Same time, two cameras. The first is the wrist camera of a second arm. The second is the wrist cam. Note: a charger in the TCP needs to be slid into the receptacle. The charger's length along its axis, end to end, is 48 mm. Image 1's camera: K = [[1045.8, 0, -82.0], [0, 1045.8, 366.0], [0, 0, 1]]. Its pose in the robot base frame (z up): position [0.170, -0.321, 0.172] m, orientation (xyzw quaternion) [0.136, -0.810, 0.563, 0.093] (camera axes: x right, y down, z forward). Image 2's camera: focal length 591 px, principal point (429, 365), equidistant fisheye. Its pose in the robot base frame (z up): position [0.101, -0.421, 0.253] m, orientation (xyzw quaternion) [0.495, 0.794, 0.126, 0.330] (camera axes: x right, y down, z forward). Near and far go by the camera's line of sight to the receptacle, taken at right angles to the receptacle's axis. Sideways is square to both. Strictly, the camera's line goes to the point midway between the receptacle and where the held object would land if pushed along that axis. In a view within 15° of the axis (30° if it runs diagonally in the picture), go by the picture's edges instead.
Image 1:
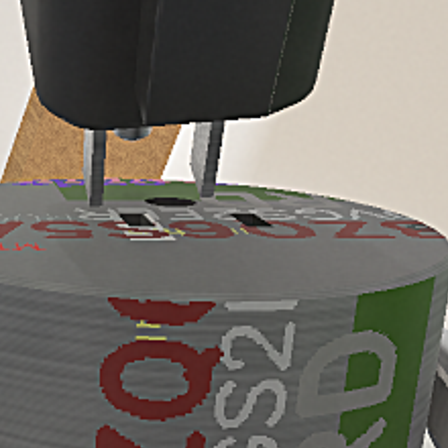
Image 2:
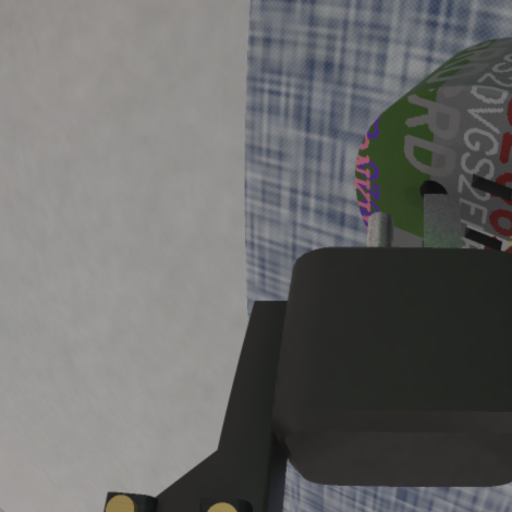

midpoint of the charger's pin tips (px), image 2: (412, 219)
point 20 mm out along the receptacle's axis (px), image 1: (197, 29)
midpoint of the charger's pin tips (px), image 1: (139, 160)
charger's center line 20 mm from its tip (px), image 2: (411, 305)
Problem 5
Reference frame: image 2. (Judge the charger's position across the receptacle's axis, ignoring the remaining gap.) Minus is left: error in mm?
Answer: -5 mm
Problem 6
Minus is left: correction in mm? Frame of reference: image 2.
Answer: 5 mm
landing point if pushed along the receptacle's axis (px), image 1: (136, 199)
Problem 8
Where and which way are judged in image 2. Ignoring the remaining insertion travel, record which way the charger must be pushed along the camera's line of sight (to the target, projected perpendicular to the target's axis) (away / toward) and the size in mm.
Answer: Toward, 7 mm
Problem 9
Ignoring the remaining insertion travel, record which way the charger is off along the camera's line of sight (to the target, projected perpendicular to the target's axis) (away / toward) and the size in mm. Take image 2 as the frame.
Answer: Away, 7 mm
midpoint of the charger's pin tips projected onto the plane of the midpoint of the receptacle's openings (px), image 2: (424, 205)
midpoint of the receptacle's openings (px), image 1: (182, 211)
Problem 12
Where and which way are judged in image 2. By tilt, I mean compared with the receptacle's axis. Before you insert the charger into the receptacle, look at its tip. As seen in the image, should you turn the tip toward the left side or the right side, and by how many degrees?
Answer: The right side, 28 degrees
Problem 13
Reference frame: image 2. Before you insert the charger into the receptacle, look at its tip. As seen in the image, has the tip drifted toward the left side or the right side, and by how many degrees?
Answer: The left side, 28 degrees
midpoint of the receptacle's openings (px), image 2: (462, 204)
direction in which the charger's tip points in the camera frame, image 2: [0.00, -0.87, 0.49]
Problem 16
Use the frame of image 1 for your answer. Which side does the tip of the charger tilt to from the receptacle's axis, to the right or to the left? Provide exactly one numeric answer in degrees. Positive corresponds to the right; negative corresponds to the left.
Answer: -1
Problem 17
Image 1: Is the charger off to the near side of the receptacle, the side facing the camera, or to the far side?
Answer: far
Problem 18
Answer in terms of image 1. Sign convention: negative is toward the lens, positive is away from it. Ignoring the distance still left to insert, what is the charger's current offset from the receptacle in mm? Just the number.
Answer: 7
